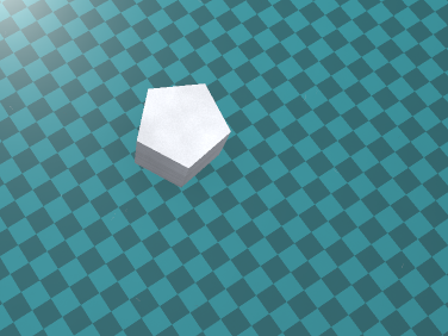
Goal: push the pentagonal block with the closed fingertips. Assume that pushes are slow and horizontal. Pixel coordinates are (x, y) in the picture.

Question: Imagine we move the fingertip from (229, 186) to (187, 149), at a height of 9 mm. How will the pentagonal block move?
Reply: It slides along with almost no turn.
